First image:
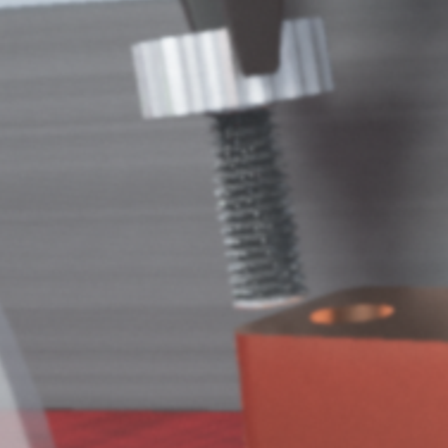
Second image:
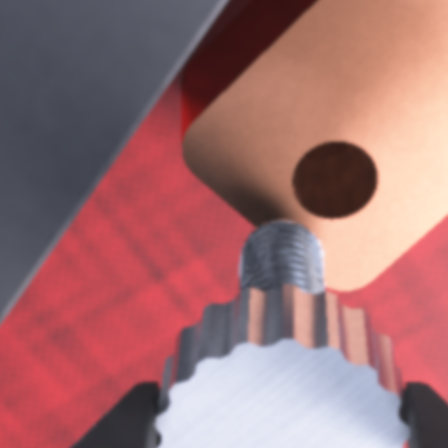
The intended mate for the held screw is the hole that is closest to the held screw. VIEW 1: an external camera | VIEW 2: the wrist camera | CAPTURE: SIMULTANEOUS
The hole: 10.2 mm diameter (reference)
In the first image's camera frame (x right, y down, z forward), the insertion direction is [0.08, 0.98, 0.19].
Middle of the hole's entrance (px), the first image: x=350, y=313

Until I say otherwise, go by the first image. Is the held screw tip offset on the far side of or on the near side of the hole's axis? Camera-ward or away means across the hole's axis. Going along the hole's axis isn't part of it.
Far side

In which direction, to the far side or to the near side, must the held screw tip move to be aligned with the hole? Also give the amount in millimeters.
Near side, 4.6 mm
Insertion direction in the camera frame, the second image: [-0.08, -0.42, 0.90]
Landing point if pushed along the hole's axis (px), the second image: x=281, y=247
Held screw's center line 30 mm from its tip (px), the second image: x=282, y=416

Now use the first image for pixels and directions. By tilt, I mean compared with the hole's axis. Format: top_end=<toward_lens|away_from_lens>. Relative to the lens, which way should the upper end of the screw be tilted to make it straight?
top_end=toward_lens

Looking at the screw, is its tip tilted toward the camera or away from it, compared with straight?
toward
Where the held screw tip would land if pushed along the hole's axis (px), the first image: x=272, y=314
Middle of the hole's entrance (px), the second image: x=335, y=180

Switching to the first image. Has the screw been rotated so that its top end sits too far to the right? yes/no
no

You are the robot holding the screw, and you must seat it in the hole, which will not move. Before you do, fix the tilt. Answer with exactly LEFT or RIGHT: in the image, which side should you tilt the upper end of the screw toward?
RIGHT
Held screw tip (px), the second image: x=282, y=254
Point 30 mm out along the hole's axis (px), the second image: x=371, y=315
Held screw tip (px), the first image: x=271, y=302
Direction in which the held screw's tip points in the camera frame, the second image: [0.00, -0.47, 0.88]
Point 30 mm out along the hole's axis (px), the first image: x=328, y=71

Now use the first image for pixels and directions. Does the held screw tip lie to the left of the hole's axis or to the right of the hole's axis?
Left

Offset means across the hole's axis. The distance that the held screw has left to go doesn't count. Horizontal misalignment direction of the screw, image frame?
left

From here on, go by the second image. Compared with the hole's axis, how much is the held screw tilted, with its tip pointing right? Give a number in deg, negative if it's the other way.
5

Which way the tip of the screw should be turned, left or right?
It should be turned to the left.
